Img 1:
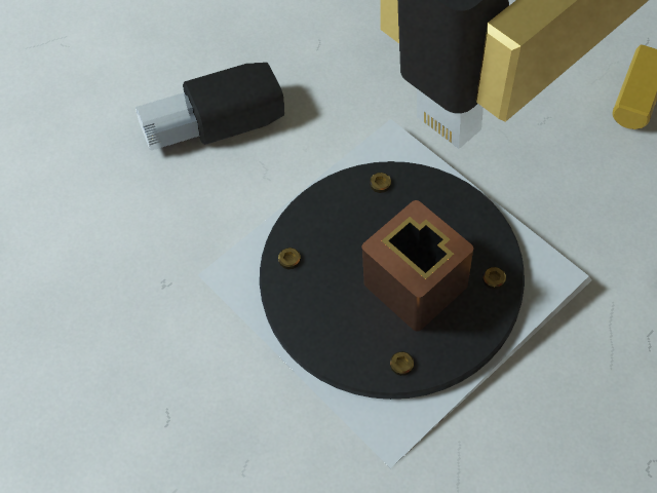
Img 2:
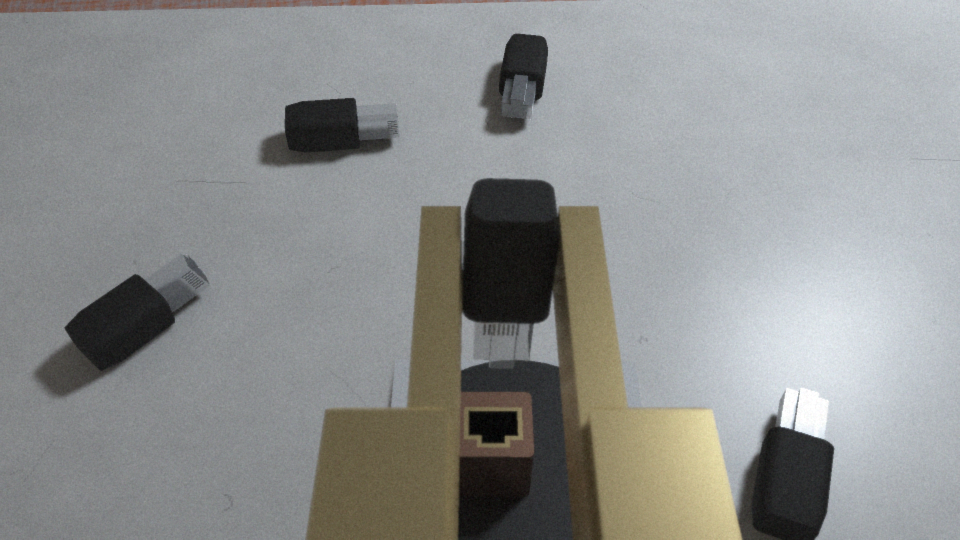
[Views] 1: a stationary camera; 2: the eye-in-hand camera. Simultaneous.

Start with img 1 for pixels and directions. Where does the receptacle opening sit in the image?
(417, 247)
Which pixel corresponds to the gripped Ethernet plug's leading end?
(448, 124)
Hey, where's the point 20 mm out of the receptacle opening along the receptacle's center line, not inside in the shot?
(419, 202)
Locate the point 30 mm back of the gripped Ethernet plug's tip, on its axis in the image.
(452, 19)
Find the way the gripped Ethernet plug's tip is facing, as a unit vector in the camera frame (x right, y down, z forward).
[0.09, 0.49, 0.86]
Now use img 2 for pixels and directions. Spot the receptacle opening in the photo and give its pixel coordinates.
(493, 423)
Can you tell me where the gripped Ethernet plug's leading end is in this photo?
(500, 348)
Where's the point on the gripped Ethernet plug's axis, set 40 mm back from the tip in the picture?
(513, 201)
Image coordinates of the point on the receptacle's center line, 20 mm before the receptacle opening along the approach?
(495, 374)
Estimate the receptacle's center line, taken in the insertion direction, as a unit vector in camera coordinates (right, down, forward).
[-0.01, 0.70, 0.71]
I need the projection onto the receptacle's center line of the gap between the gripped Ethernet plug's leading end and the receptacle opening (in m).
0.0398 m
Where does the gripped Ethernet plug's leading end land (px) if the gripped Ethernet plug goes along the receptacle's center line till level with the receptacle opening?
(495, 451)
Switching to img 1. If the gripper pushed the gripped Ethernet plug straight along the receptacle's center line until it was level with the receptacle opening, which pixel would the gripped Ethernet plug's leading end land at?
(439, 224)
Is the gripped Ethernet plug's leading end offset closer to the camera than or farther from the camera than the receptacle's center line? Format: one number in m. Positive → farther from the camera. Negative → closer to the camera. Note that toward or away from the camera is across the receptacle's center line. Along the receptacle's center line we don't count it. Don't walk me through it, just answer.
0.0067
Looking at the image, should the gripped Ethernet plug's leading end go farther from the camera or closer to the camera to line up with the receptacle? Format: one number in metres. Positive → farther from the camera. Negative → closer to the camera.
-0.0067
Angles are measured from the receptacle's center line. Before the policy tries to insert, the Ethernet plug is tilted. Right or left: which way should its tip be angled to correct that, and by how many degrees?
Left, 2.0 degrees
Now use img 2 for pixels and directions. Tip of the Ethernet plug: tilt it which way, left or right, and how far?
1.5° to the right
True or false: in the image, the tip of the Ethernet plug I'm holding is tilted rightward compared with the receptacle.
False
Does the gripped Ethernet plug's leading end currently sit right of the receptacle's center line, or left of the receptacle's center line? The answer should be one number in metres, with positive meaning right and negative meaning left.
0.0010
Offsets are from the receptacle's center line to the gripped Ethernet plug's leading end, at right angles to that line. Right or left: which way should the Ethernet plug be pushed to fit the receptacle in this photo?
It should be pushed to the left.
